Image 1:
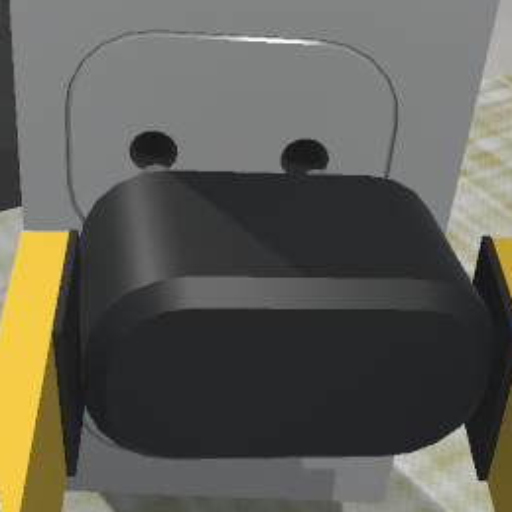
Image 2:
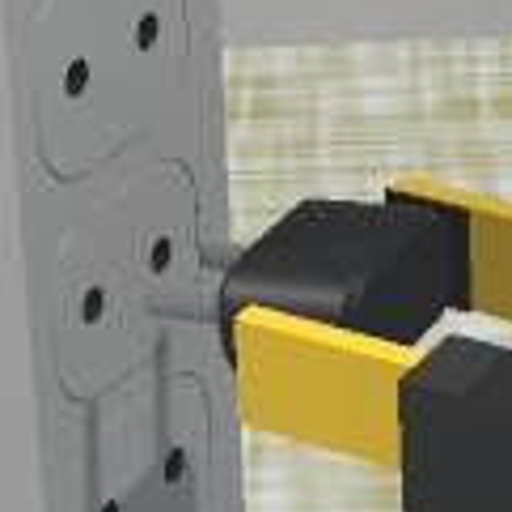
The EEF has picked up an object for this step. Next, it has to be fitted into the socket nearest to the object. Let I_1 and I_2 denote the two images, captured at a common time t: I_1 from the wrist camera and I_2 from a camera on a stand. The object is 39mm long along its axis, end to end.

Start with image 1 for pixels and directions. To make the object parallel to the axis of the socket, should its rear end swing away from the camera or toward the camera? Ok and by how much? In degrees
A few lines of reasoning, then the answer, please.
Tip at (235, 181)
30 mm back along its center line: (279, 326)
If it were straight, that would be at (240, 351)
The difference has a component of 21.0 px toward the camera
At about 7.87 px/mm, that's 21.0 / 7.87 = 2.7 mm
Its rear end leans asin(2.7 / 30) = 5° that way, so its tip points away from the camera
Answer: away, 5 degrees
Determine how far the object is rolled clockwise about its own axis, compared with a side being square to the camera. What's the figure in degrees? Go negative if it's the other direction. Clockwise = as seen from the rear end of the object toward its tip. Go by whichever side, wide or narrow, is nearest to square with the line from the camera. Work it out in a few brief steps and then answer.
Across its tip, its midline runs from (137, 179) to (331, 184)
Square to the camera, that would run from (141, 210) to (330, 152)
So it's rolled about 21° clockwise
Answer: 21
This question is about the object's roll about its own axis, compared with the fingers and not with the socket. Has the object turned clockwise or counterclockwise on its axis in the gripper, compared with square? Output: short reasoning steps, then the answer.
Across its tip, its midline runs from (137, 179) to (331, 184)
Square in the fingers, that would run from (137, 185) to (332, 177)
So it's rolled about 4° clockwise
Answer: clockwise
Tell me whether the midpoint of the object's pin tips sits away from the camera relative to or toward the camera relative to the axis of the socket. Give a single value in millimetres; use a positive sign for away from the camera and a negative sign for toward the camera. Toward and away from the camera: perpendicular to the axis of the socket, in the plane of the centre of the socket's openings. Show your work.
Image 1: tip at (235, 181), socket at (229, 155)
Image 2: tip at (178, 279), socket at (127, 280)
Let g be the gap along the axis, d the offset away from image 1's camera, and s the offset to the right in image 1
s ≈ 0.7 mm
In image 1 it looks 3.0 mm out along the axis: 0.52 g + 0.85 d = 3.0
In image 2 it looks 7.6 mm out along the axis: 0.85 g + 0.32 d + 0.42 s = 7.6
Solving: g = 9.4 mm, d = -2.2 mm
Answer: -2.2
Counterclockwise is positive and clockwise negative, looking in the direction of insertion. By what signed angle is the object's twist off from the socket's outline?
-2°
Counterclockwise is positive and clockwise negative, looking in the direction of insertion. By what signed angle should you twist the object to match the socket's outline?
+2°
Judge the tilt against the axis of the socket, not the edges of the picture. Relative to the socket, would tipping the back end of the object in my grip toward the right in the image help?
No
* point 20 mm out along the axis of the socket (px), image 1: (230, 250)
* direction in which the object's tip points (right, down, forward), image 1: [-0.12, -0.55, 0.83]
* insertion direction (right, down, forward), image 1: [0.00, -0.63, 0.78]
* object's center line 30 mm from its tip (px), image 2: (351, 294)
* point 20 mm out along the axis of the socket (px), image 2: (233, 308)
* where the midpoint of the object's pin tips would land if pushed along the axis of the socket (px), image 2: (128, 266)
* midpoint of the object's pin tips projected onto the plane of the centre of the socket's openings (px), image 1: (234, 140)
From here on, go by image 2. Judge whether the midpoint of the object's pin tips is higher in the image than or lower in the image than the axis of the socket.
higher
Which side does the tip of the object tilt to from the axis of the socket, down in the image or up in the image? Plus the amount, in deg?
down, 8 degrees
